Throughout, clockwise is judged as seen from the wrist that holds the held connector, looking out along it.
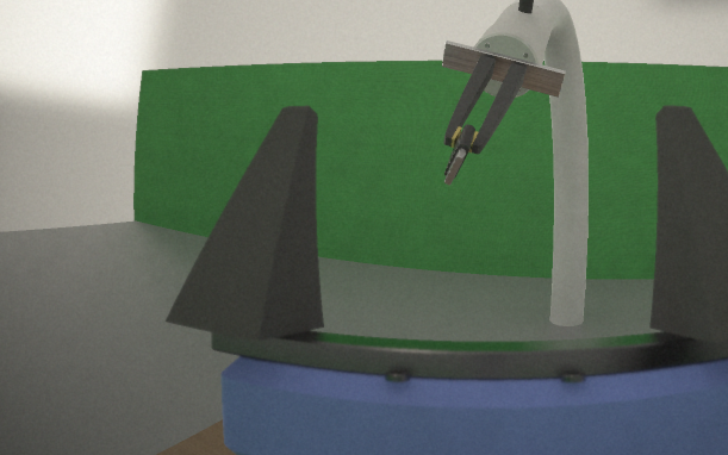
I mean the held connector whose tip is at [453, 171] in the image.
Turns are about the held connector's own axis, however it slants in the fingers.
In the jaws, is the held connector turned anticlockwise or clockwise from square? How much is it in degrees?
Anticlockwise, 14 deg
